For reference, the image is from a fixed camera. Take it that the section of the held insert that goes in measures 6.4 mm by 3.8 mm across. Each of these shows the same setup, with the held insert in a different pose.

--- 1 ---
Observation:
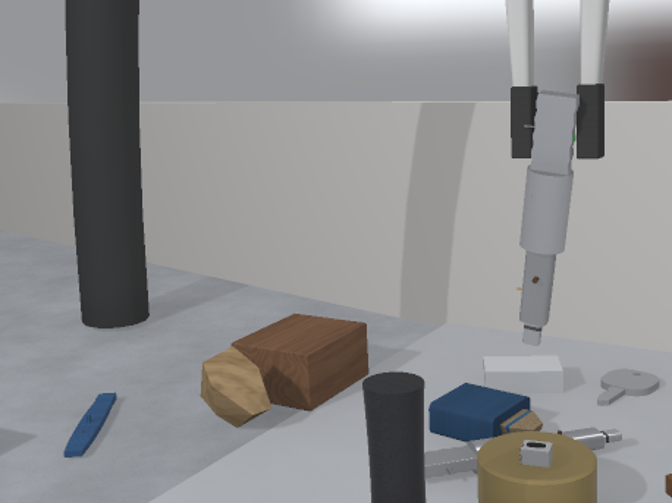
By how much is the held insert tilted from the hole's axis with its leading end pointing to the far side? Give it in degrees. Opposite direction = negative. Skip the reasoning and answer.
11

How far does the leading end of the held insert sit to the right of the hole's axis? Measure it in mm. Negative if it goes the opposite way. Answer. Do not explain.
-1.3

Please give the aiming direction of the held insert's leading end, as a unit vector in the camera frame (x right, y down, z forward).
[-0.01, 0.92, 0.39]

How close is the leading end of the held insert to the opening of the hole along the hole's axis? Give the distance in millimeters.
41.6 mm

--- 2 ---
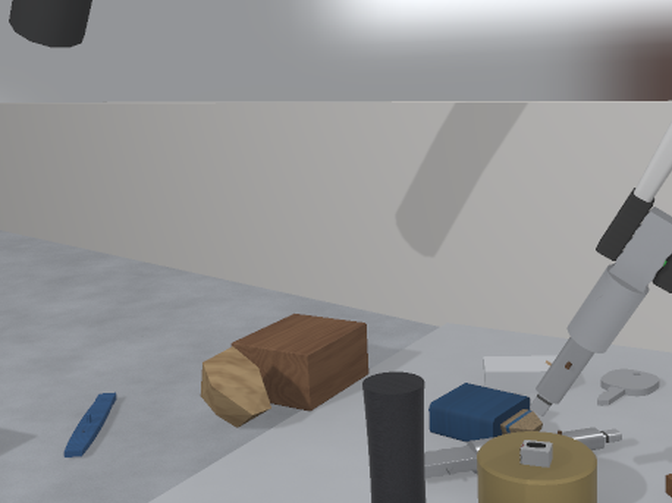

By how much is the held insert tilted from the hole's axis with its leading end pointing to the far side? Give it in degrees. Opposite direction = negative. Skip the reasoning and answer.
20

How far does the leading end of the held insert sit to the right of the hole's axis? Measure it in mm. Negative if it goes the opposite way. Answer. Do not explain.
0.6

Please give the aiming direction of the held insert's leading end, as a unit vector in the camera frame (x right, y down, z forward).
[-0.34, 0.77, 0.54]

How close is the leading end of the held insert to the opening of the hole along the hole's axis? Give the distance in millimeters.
12.6 mm

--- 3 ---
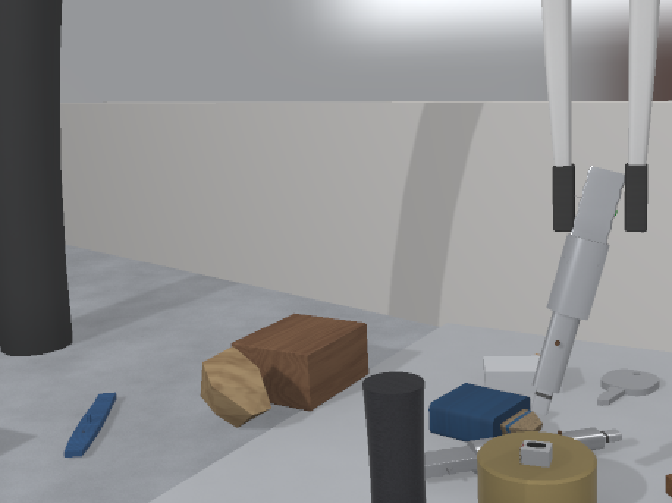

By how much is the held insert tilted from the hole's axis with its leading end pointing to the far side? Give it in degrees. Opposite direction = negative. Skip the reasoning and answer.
-9

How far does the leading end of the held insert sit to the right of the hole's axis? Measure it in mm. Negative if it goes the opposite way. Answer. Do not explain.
1.1

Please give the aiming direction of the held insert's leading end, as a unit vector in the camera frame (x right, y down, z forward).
[-0.25, 0.96, 0.10]

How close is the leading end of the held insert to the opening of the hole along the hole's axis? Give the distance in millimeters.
13.2 mm

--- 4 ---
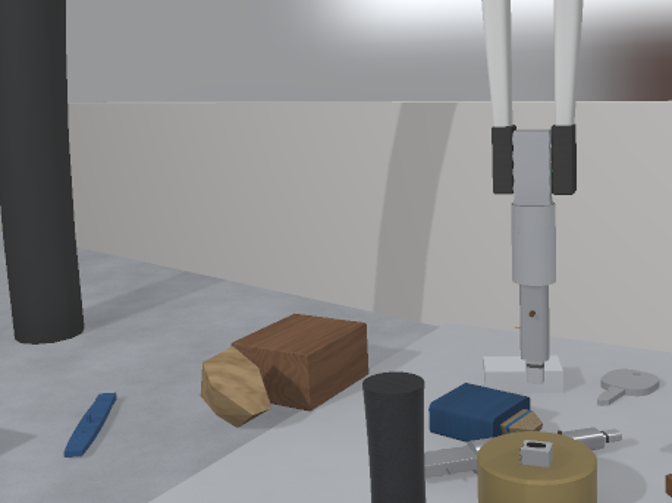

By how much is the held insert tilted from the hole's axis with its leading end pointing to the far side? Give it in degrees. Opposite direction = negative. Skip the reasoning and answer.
0

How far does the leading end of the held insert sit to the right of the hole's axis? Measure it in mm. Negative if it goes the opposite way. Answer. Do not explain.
0.0

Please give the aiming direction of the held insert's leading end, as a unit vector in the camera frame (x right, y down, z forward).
[0.05, 0.98, 0.19]

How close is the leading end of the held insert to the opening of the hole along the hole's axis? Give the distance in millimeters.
25.6 mm

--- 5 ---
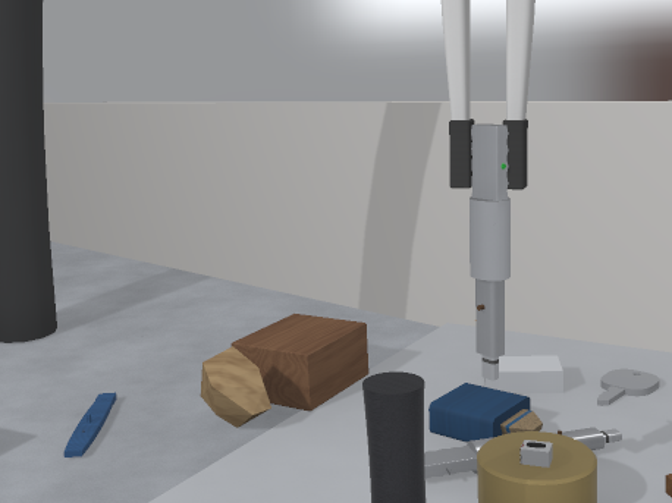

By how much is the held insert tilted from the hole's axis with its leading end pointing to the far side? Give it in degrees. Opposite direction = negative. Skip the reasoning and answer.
-1

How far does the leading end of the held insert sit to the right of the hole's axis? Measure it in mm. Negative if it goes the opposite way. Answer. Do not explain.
-16.8

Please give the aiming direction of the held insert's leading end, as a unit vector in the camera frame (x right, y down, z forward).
[0.03, 0.98, 0.18]

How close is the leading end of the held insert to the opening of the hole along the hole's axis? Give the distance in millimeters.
28.4 mm

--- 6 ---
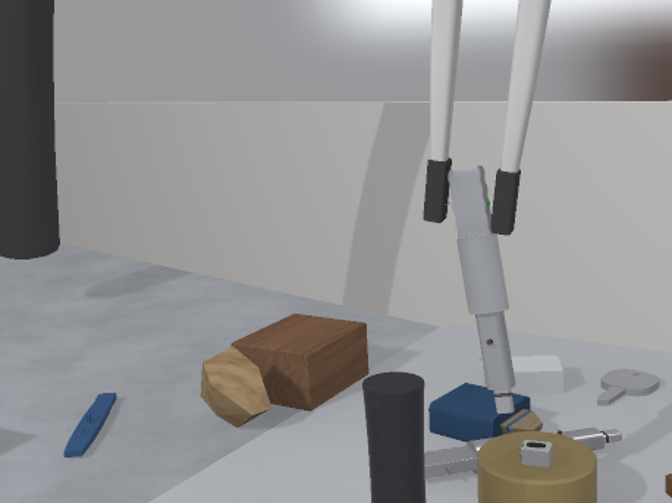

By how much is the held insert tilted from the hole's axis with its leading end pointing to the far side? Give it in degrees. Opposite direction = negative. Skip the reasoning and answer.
-9

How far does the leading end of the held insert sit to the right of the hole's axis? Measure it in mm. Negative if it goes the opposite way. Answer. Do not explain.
-11.3

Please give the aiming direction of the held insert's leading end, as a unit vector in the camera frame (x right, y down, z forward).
[0.17, 0.99, 0.01]

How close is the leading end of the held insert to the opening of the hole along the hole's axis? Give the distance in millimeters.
12.5 mm

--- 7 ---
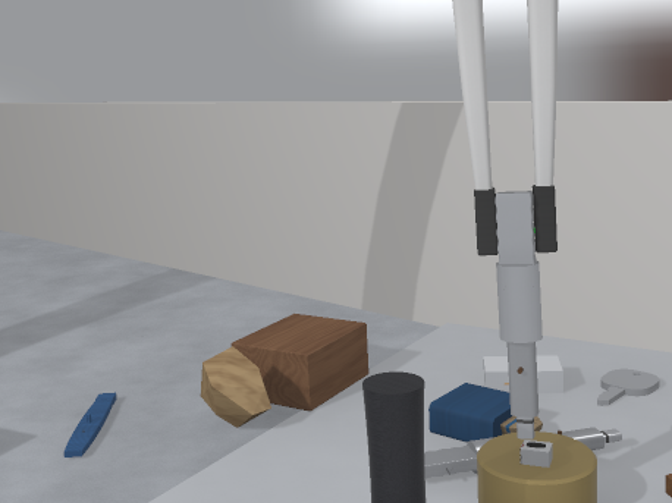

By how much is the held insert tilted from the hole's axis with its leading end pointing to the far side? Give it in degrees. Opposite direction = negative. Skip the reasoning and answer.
-2

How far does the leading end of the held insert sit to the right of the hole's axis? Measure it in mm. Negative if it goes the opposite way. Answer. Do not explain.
-3.8

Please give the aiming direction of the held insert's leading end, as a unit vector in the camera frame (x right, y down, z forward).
[0.08, 0.99, 0.14]

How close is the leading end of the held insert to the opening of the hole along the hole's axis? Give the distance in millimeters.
2.5 mm

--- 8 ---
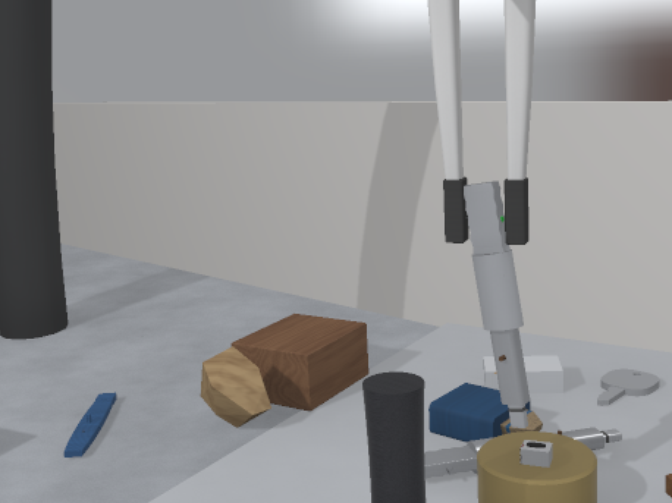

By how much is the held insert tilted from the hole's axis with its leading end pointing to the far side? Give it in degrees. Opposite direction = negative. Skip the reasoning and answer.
-5

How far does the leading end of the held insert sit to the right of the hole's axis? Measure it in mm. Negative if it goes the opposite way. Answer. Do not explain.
-6.1

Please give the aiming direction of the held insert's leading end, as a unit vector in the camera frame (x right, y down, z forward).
[0.17, 0.98, 0.07]

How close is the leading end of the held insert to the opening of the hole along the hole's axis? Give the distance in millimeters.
6.4 mm
